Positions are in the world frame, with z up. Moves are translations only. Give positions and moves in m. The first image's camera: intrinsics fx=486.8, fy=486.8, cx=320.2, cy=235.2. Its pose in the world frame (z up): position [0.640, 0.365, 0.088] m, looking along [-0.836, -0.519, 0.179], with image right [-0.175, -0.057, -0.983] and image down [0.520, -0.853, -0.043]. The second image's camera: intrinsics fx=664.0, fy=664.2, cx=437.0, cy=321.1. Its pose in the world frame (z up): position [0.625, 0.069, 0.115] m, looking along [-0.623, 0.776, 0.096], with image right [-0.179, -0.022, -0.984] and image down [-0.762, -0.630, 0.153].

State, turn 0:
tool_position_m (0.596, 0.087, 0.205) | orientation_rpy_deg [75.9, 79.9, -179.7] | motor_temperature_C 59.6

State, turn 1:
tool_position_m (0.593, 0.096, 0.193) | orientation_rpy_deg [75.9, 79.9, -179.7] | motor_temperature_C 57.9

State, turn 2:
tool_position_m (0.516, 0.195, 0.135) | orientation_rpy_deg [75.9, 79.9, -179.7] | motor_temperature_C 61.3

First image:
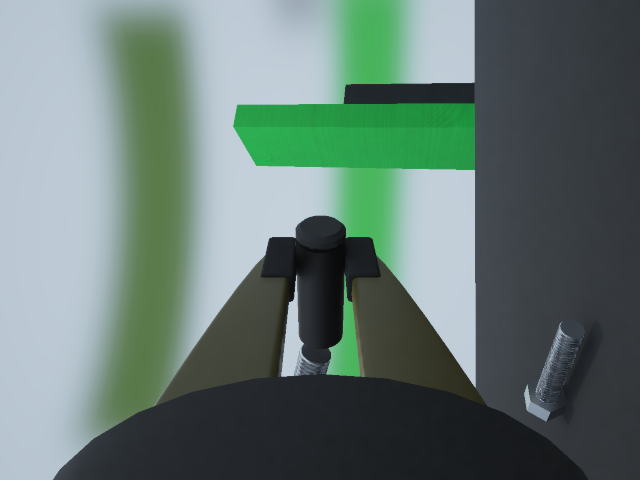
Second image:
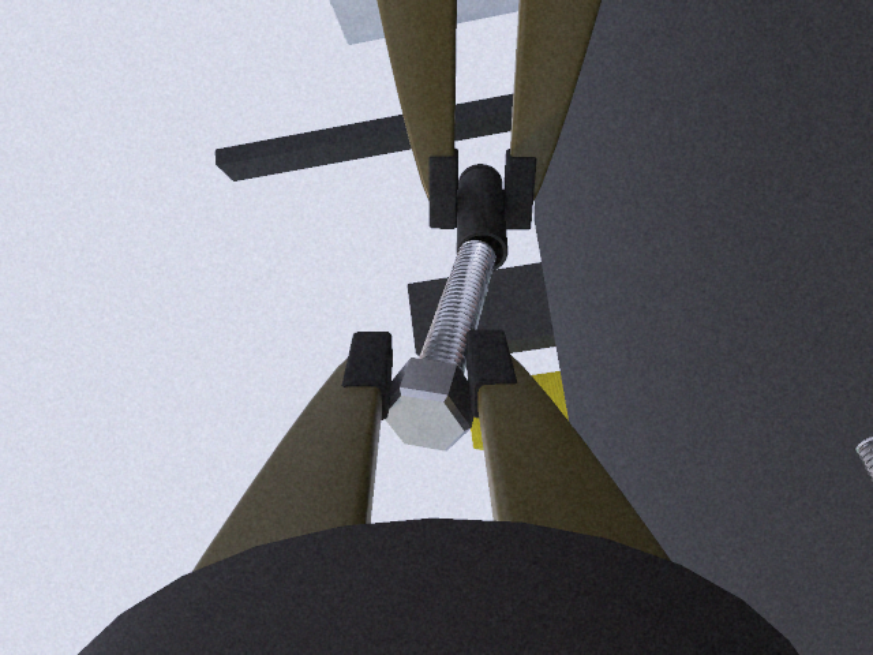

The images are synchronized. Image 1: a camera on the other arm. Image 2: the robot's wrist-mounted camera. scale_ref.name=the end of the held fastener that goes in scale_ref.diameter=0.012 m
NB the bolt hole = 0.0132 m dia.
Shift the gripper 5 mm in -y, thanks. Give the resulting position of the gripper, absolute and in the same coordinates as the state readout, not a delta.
(0.516, 0.190, 0.135)
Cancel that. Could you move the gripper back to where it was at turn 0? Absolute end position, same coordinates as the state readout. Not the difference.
(0.596, 0.087, 0.205)
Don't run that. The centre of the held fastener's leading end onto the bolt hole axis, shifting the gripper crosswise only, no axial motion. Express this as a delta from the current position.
(-0.003, 0.000, -0.001)
